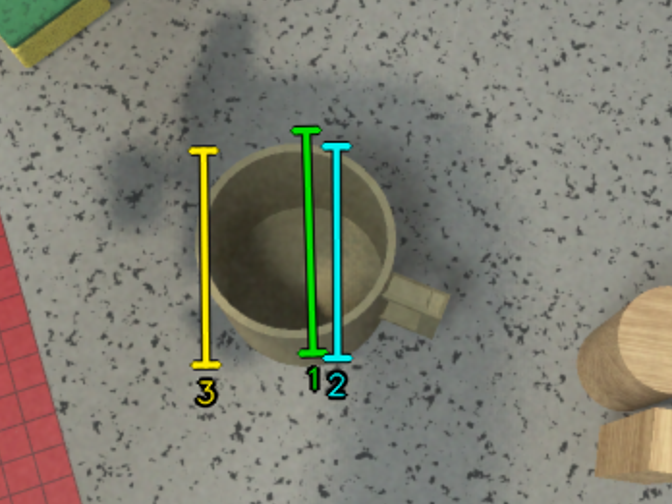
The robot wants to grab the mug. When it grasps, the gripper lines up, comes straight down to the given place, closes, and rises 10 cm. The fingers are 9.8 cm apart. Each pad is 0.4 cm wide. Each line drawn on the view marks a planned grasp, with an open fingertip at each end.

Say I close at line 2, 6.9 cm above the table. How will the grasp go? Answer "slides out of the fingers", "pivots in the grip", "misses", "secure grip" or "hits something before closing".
secure grip
